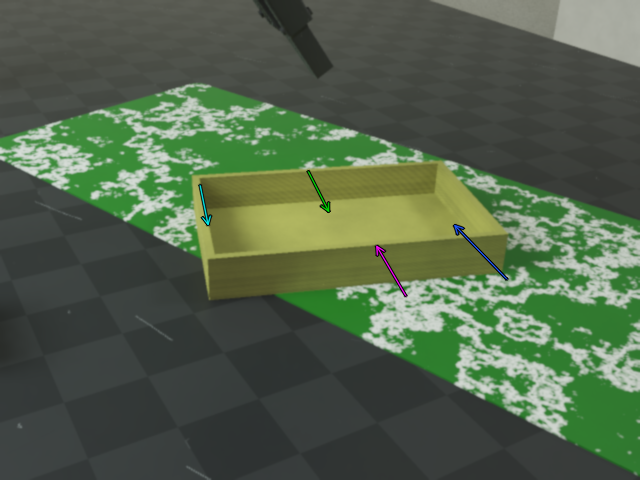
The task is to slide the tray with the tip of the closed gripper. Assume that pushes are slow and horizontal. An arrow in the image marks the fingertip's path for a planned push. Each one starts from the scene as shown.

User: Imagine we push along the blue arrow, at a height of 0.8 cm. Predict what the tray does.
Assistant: It slides, and turns counterclockwise by about 25° (seen from above).

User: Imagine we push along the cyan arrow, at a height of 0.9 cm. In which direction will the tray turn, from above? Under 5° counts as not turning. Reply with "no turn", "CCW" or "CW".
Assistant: CCW
